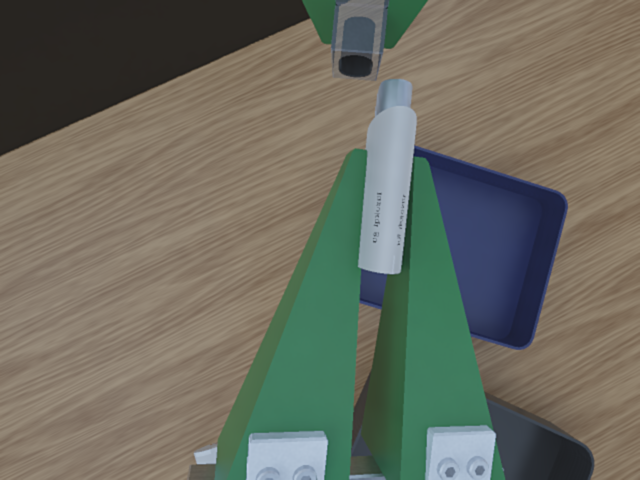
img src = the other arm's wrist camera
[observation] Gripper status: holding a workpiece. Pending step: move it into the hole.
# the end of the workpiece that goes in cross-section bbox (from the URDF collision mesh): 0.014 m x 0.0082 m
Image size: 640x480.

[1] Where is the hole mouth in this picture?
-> (355, 67)
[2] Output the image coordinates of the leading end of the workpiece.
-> (394, 89)
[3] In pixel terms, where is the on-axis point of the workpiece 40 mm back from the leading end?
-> (378, 242)
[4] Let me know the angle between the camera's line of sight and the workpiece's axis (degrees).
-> 69 deg
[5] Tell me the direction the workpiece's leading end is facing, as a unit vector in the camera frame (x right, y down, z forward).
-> [0.10, -0.99, -0.02]
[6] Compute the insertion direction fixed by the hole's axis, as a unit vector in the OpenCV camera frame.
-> [0.10, -0.99, -0.05]
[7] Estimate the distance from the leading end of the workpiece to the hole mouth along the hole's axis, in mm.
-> 10 mm
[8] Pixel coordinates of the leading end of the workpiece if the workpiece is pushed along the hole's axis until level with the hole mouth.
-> (398, 50)
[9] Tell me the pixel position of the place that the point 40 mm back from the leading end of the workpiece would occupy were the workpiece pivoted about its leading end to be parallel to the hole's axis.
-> (378, 242)
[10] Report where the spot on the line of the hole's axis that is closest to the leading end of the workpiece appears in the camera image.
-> (351, 101)
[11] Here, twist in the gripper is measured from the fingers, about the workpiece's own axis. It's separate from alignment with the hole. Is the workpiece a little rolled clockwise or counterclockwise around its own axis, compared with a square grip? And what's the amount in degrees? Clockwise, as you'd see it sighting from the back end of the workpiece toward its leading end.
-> Counterclockwise, 15 deg
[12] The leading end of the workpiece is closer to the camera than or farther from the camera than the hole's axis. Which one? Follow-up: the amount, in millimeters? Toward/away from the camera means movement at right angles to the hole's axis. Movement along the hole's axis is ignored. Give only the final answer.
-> Closer, 12 mm
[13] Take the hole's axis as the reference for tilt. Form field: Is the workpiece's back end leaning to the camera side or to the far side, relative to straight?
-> The back end leans 2° to the camera side.
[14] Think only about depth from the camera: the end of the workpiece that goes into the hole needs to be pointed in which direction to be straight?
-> Toward the camera
